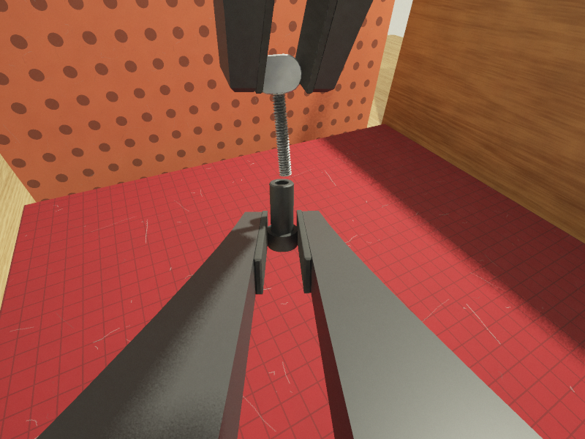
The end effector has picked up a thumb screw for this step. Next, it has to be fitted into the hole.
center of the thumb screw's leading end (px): (285, 174)
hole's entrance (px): (281, 182)
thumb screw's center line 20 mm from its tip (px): (279, 107)
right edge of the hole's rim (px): (288, 182)
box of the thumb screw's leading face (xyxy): [279, 172, 291, 176]
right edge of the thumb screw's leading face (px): (291, 174)
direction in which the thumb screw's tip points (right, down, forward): [0.07, 0.88, 0.47]
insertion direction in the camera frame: [0.00, 0.89, 0.45]
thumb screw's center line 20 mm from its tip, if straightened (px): (284, 107)
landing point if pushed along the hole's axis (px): (285, 185)

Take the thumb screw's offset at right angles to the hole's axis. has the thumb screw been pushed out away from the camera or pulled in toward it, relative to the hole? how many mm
pulled in toward the camera, 3.3 mm

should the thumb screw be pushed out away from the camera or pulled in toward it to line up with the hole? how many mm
pushed out away from the camera, 3.3 mm

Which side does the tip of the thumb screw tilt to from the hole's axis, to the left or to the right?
right

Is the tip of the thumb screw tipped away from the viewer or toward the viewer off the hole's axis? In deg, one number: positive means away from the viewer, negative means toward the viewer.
+1.4

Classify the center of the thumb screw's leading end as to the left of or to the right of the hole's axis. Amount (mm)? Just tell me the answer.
right, 1.3 mm

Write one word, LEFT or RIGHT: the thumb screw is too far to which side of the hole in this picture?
RIGHT
